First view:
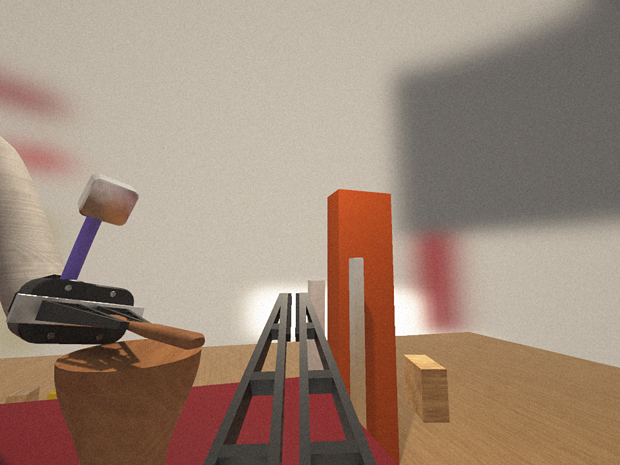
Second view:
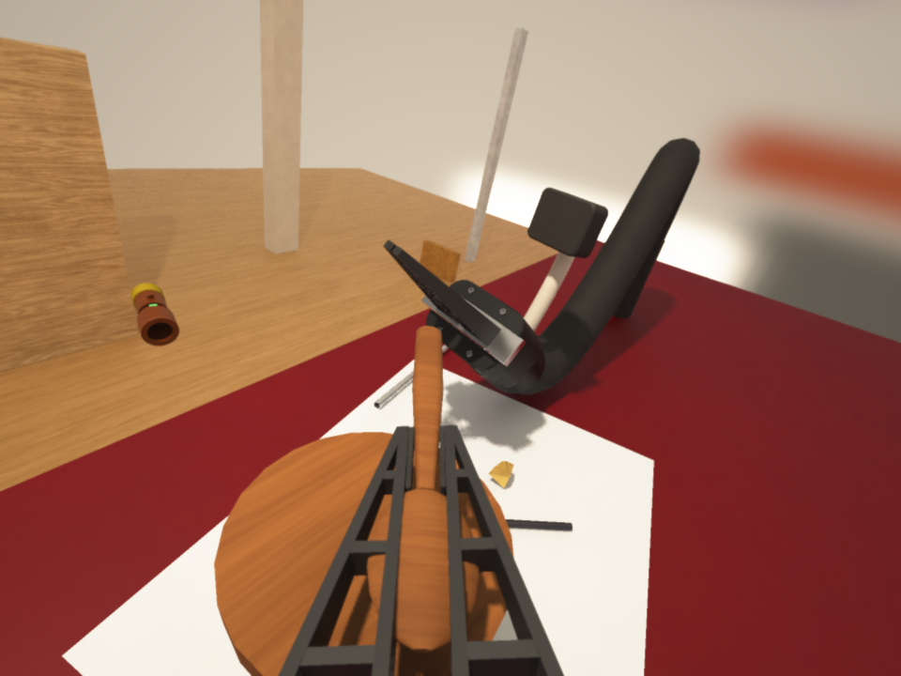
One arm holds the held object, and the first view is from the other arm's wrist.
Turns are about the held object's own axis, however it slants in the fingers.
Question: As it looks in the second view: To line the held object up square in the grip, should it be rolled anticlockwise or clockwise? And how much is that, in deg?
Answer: 10.9° anticlockwise
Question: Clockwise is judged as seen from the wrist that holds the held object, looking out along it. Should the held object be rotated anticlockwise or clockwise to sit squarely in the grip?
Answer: Anticlockwise
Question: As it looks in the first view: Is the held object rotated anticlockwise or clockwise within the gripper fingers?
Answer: Anticlockwise
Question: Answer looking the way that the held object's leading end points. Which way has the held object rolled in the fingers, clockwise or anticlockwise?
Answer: Clockwise
